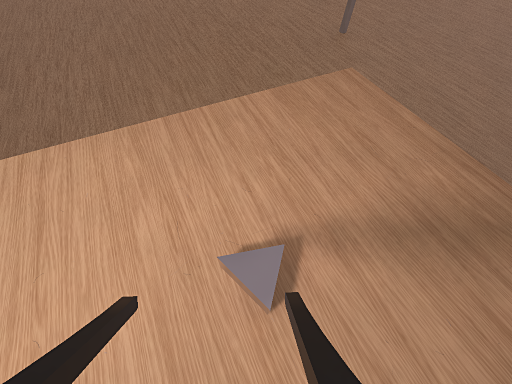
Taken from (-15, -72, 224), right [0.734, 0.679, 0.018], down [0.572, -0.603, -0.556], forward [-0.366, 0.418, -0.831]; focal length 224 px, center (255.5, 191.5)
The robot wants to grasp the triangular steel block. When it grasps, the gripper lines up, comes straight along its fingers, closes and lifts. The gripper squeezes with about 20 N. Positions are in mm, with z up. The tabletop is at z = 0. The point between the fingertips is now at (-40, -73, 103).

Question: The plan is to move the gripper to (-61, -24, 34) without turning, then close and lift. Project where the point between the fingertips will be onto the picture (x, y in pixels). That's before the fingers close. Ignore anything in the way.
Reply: (250, 249)

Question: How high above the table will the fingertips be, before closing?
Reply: 34 mm

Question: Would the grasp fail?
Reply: Yes.
